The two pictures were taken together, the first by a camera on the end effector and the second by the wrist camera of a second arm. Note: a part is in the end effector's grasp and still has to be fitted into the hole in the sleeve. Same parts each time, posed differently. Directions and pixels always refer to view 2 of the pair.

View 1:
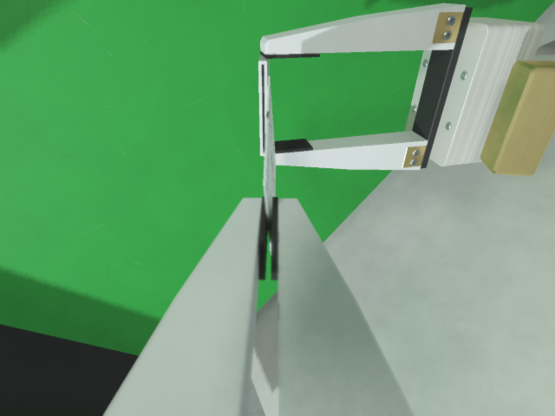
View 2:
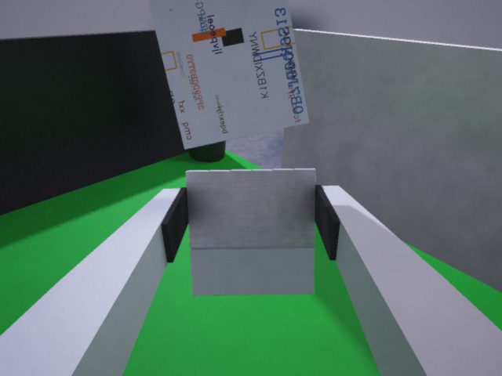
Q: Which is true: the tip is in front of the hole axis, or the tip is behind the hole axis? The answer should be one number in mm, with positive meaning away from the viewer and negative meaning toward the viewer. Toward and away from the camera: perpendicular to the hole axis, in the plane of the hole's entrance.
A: -5.6
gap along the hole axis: 15.1 mm

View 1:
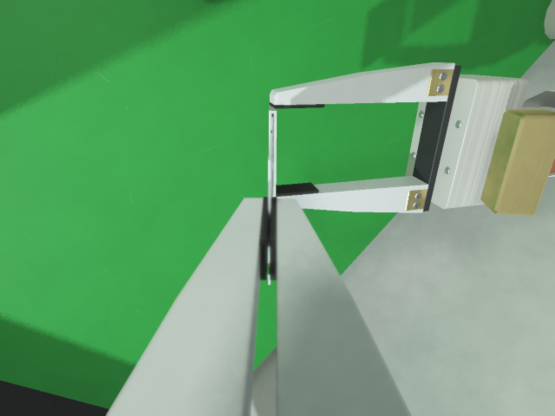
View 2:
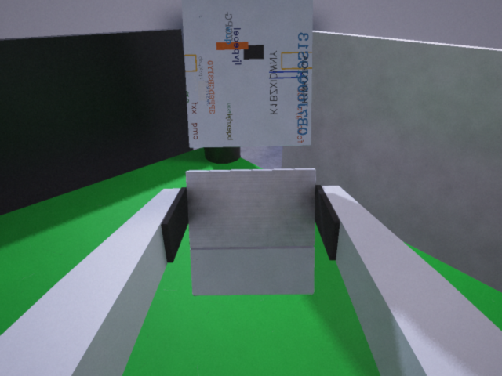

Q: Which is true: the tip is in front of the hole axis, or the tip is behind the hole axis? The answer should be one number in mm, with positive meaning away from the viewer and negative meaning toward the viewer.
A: 0.0
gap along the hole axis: 10.5 mm

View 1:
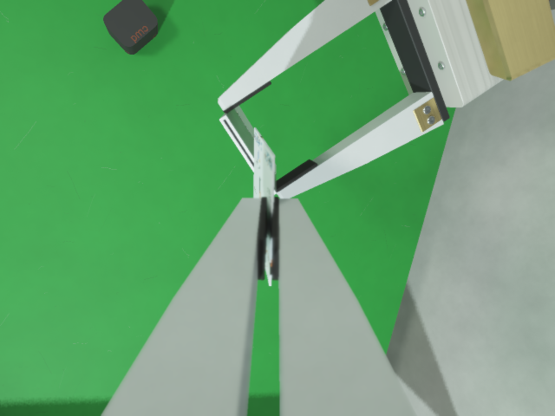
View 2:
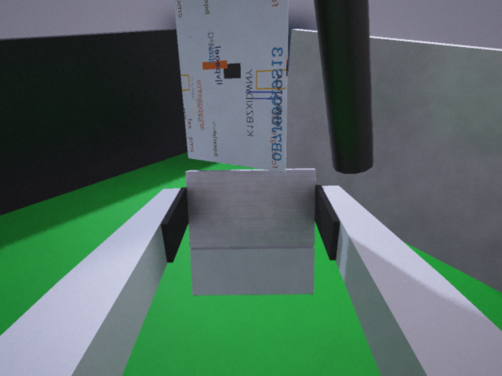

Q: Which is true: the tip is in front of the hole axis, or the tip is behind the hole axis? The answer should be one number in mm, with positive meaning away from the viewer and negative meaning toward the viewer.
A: 1.5
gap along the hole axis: 2.5 mm

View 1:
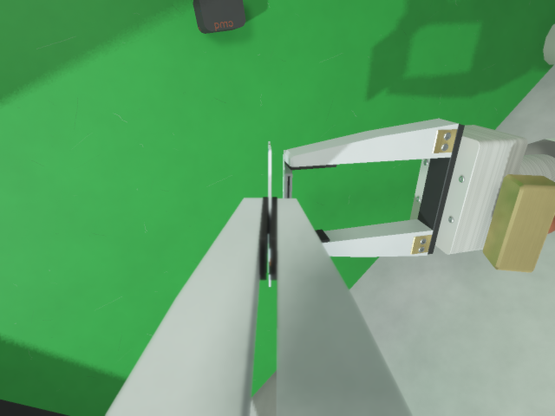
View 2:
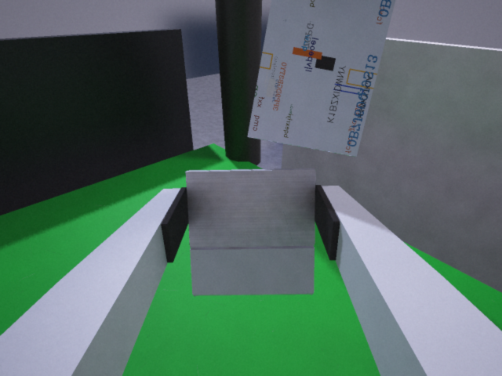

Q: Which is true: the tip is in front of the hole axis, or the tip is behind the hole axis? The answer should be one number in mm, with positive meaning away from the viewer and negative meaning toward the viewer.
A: 14.5
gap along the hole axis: 9.4 mm

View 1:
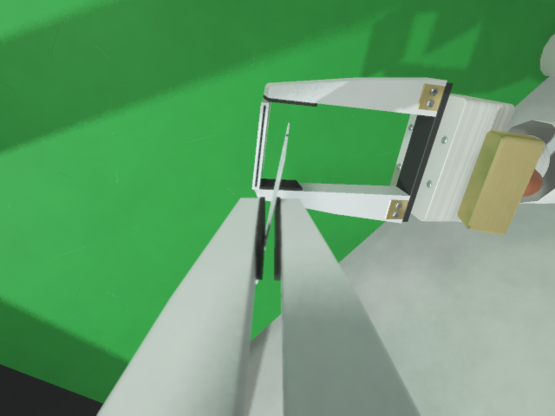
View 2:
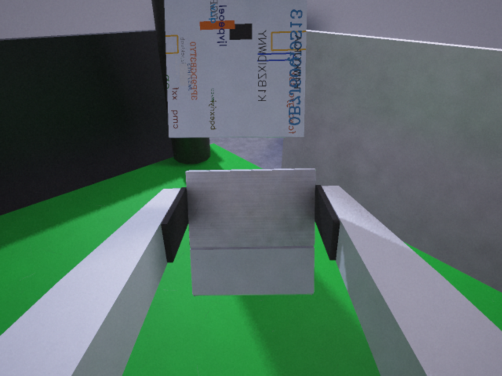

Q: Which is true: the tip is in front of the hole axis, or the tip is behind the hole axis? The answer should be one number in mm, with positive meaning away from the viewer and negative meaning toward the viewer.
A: -13.6
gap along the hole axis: 14.6 mm
